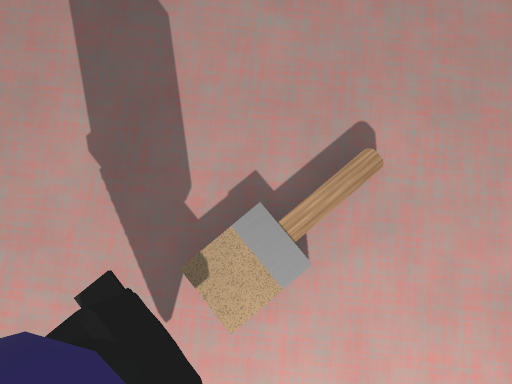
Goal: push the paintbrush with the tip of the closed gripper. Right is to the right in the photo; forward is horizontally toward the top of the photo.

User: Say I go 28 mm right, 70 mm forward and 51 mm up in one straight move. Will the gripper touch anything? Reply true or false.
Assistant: false
